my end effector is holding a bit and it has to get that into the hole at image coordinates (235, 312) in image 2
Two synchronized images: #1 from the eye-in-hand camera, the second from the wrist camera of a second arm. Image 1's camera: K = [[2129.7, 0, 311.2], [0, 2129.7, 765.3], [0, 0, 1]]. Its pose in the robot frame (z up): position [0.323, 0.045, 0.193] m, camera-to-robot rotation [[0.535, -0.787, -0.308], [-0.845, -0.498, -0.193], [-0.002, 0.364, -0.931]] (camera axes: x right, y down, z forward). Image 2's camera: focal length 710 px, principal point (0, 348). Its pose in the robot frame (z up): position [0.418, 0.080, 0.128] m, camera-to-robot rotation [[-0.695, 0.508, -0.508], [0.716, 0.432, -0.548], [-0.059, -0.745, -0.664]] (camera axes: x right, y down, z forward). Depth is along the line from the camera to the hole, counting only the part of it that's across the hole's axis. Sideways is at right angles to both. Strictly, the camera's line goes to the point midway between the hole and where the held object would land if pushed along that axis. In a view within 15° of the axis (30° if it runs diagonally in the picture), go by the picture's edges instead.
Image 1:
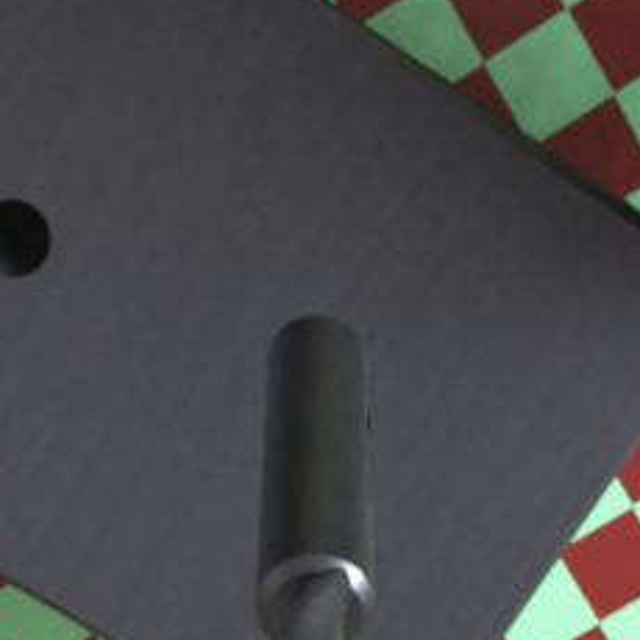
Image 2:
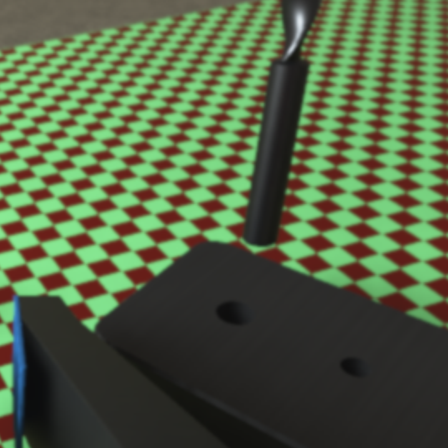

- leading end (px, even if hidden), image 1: (316, 357)
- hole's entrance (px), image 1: (316, 428)
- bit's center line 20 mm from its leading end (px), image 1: (315, 495)
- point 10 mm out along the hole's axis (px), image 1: (316, 456)
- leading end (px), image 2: (258, 242)
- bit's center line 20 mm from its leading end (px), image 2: (276, 139)
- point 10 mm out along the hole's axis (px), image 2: (242, 278)
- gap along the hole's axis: 27 mm
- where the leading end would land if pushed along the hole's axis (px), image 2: (237, 342)
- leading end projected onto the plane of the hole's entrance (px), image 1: (316, 295)

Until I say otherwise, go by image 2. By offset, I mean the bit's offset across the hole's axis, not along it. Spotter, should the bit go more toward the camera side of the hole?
No

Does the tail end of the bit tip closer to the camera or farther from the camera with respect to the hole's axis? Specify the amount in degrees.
14° farther
